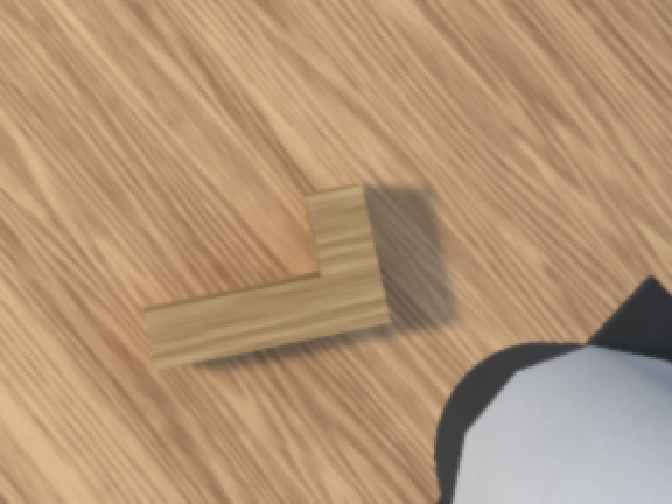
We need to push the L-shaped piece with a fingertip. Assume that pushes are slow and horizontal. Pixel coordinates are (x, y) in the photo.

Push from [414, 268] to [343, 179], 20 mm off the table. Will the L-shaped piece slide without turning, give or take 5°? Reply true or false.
false
